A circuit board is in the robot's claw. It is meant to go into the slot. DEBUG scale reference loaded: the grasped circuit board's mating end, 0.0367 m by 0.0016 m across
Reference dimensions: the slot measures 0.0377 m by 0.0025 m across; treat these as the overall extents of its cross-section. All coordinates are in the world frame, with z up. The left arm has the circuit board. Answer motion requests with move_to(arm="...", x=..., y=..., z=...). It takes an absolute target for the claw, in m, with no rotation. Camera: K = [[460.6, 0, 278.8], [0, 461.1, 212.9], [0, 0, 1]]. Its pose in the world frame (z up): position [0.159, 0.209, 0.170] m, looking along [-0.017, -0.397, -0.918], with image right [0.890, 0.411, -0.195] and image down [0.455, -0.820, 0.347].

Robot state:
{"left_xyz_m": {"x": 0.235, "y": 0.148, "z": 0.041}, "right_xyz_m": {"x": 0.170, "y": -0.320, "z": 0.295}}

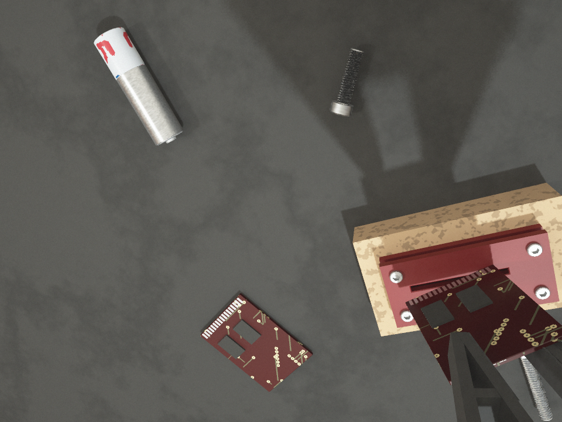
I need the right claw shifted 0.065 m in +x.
move_to(arm="right", x=0.235, y=-0.320, z=0.295)
